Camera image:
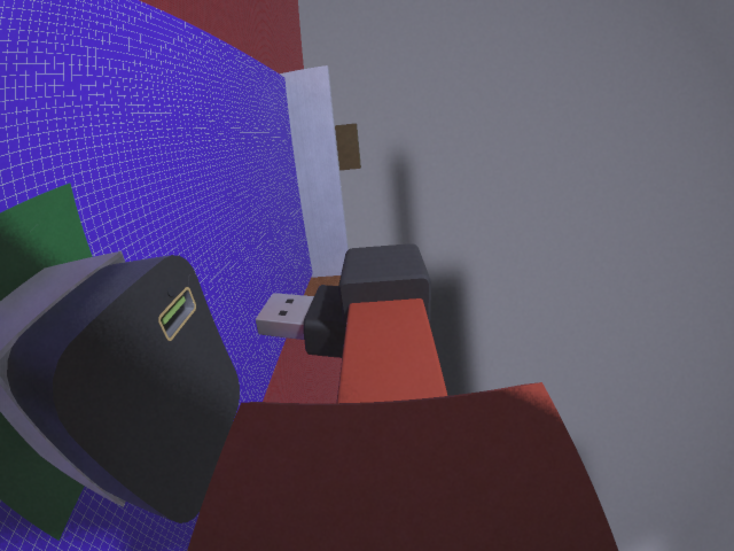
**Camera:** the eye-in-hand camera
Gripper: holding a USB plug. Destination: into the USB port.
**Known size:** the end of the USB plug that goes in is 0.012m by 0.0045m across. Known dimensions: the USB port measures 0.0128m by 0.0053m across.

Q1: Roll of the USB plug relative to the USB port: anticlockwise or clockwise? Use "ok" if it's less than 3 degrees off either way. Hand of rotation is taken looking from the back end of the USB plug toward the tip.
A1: ok
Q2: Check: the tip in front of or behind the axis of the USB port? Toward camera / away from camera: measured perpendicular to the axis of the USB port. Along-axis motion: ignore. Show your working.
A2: Tip at (265, 312), USB port at (178, 312)
Gap along the axis ≈ 17.0 mm
Pushed straight in, it lands at (207, 314)
Its miss has a component of 28.8 px away from the viewer
Scale that way ≈ 2.33 px/mm
Offset = 28.8 / 2.33 = 12.4 mm
Answer: behind
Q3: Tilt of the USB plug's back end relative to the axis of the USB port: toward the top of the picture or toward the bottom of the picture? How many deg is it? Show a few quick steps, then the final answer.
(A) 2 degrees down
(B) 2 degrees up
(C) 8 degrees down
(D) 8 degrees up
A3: Tip at (265, 312)
10 mm back along its center line: (304, 316)
If it were straight, that would be at (304, 310)
The difference has a component of 5.8 px toward the bottom of the picture
At about 4.28 px/mm, that's 5.8 / 4.28 = 1.4 mm
Its back end leans asin(1.4 / 10) = 8° that way, so its tip points toward the top of the picture
Answer: C
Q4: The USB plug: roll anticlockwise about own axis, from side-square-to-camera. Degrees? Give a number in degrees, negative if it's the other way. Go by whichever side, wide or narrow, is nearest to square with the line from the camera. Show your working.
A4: Across its tip, its midline runs from (264, 304) to (266, 320)
Square to the camera, that would run from (266, 303) to (264, 321)
So it's rolled about 35° anticlockwise
Answer: 35
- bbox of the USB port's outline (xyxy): [159, 288, 195, 339]
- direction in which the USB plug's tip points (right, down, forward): [-1.00, -0.06, 0.06]
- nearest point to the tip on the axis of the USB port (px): (242, 310)
